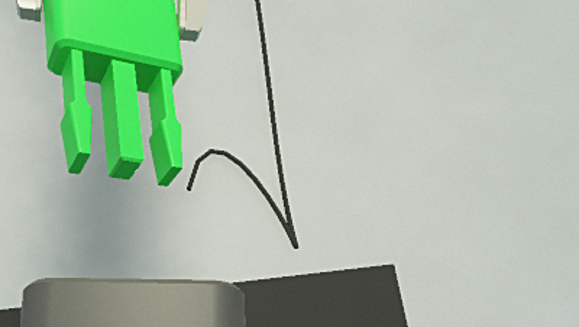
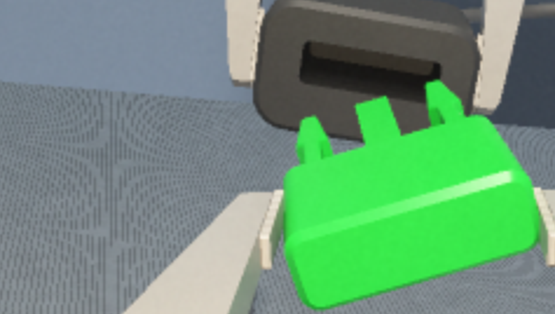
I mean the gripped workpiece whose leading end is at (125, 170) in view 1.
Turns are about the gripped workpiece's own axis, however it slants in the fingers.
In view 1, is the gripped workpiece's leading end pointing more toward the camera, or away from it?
toward

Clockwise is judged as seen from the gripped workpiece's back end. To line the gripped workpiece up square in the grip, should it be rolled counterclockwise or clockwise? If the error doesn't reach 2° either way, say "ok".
clockwise

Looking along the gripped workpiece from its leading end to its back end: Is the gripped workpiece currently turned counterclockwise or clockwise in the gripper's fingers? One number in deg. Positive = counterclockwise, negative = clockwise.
-14
